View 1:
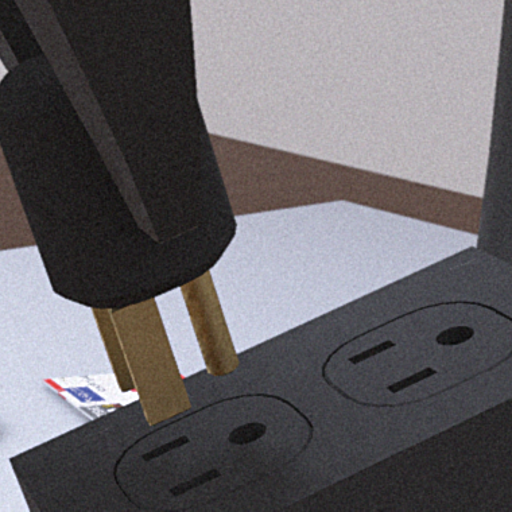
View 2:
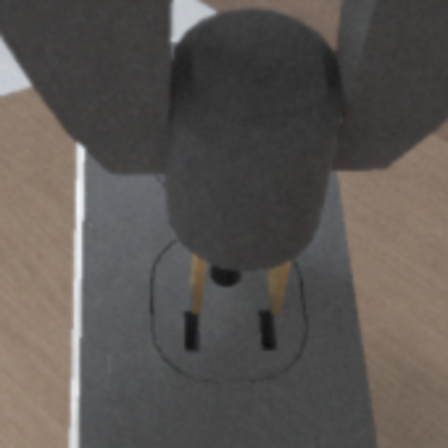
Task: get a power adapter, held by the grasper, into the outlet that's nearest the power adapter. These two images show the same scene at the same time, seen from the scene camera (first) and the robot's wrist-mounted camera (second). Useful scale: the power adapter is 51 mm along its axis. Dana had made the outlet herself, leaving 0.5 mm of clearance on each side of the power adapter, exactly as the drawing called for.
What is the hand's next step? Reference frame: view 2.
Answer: It's lined up and straight, so guide it straight in.
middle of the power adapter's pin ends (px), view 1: (187, 385)
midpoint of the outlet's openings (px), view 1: (211, 450)
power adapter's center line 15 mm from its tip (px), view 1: (156, 293)
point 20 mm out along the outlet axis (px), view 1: (169, 330)
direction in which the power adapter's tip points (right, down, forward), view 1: [0.31, 0.90, 0.32]
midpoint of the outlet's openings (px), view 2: (227, 302)
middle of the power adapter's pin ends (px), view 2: (232, 269)
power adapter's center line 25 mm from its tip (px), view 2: (244, 179)
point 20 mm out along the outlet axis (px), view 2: (234, 238)
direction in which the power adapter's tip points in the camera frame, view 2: [-0.04, 0.71, 0.71]
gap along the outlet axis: 11.1 mm
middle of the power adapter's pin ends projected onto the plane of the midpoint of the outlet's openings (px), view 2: (229, 304)
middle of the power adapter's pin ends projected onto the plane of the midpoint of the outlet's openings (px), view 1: (210, 451)
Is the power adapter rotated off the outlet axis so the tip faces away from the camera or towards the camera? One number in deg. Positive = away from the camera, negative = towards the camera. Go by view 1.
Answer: 0.6
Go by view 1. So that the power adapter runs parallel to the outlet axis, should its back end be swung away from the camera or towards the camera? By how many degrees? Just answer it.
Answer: 0.6° away
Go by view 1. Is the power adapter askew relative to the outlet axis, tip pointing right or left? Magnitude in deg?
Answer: 0.8° left
